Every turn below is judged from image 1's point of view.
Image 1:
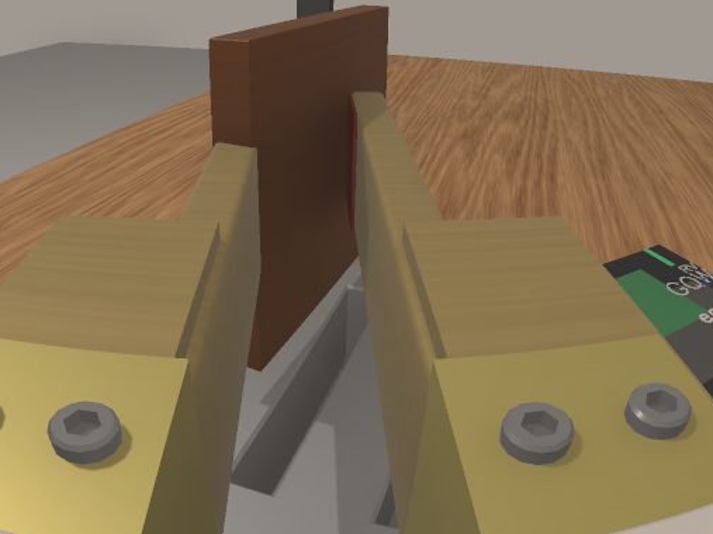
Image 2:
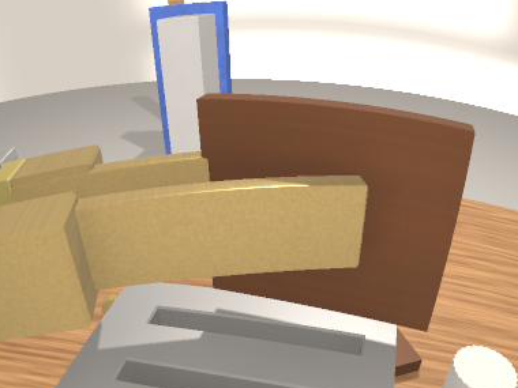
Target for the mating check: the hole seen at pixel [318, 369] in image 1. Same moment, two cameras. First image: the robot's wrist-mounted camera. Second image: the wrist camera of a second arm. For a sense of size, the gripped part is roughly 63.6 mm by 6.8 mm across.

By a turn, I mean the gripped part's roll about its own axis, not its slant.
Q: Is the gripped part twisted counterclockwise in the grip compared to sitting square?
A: no
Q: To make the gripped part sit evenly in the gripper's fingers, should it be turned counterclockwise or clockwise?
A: counterclockwise
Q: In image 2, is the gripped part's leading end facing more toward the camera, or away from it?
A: away
